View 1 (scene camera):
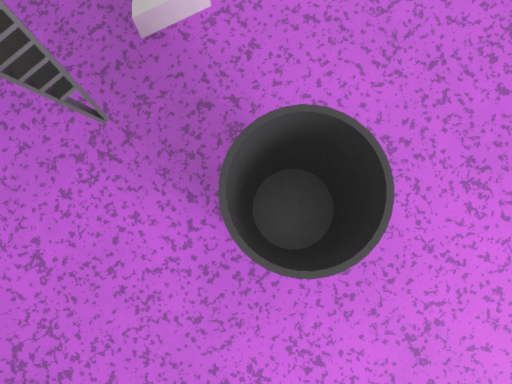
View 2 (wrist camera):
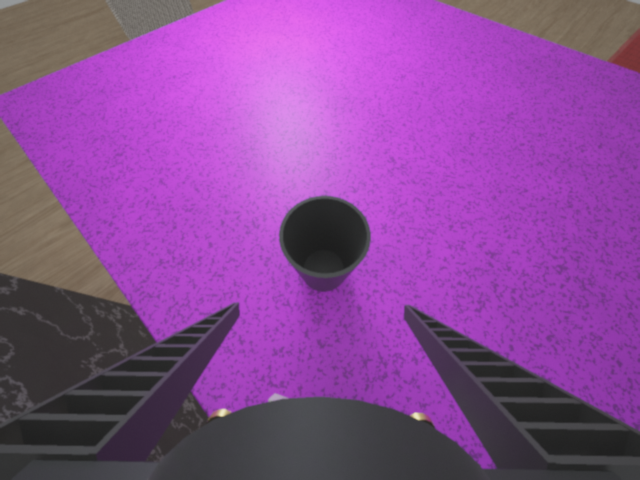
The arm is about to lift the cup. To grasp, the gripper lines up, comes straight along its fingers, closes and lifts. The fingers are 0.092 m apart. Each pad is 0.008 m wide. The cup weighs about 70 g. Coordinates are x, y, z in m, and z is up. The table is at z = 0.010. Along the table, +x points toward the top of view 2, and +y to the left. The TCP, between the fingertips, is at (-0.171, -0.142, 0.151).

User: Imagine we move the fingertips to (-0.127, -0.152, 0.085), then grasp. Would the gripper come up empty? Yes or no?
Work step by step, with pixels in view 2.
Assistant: Open fingertips: (280, 270) and (383, 271)
Their height above the table: 0.075 m
Way in: clear.
The fingers overlap it by 0.026 m from their tips.
They meet a corner or a slope.
That's too steep for friction to hold.
Answer: Yes

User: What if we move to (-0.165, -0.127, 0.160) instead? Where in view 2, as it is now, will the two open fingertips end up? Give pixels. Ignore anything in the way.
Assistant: (207, 293) and (378, 295)

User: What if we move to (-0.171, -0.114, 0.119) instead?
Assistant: (213, 316) and (347, 318)
